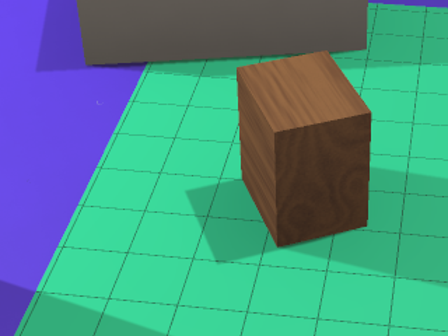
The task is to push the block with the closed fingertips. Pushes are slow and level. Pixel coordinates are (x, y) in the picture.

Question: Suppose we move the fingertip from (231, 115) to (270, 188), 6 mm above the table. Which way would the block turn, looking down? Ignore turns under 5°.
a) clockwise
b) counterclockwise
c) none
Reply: b

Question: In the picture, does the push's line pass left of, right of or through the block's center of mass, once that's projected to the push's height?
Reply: Left of it

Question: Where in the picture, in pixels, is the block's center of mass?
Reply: (302, 147)
